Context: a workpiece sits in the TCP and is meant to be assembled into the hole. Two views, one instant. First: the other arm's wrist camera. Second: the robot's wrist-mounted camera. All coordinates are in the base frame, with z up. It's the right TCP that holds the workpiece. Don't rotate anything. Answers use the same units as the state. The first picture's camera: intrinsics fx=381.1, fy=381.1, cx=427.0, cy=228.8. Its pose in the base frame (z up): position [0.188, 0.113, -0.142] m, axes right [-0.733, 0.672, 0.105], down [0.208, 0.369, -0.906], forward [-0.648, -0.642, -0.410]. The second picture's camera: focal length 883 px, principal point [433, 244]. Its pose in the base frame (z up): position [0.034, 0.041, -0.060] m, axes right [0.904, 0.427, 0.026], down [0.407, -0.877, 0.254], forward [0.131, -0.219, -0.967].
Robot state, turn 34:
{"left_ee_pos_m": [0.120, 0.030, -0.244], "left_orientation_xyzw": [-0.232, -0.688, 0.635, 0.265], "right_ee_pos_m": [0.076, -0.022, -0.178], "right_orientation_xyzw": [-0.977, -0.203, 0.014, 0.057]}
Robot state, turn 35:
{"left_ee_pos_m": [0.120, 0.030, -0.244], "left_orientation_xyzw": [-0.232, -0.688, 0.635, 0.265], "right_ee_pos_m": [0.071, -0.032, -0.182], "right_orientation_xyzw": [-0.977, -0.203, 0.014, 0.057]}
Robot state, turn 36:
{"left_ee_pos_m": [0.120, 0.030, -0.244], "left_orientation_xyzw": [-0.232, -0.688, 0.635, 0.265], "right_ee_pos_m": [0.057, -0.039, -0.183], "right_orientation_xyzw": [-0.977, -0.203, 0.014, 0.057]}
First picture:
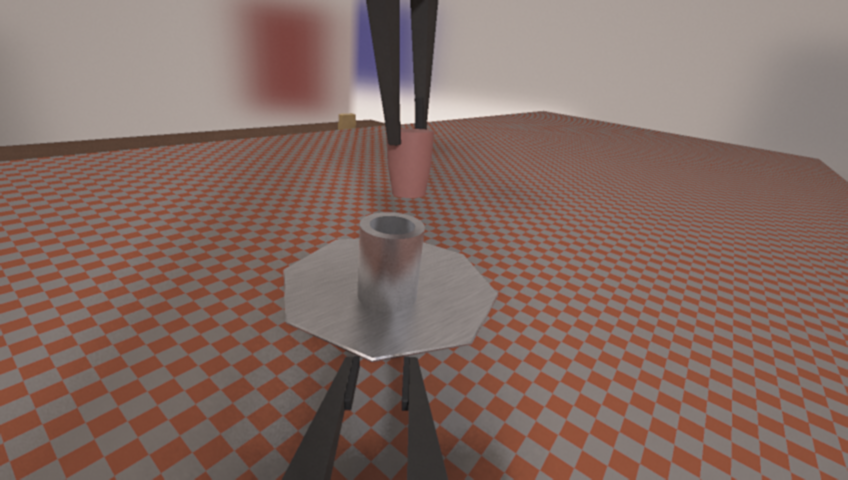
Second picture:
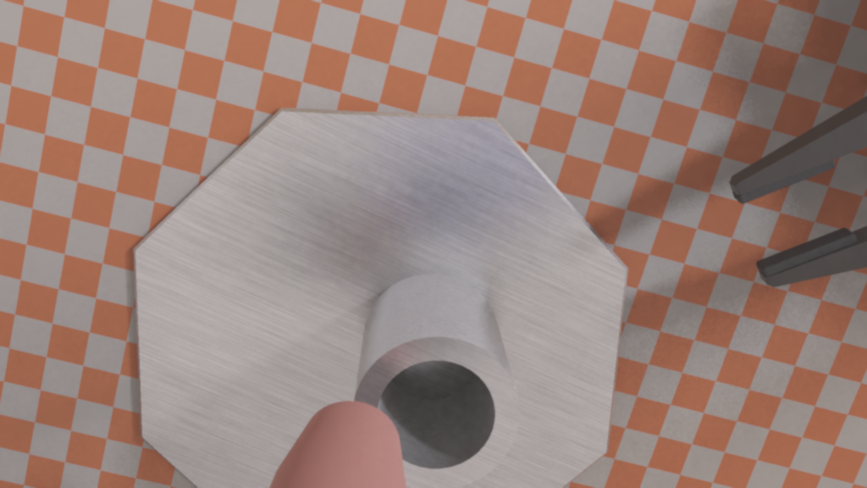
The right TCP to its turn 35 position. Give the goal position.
[0.071, -0.032, -0.182]
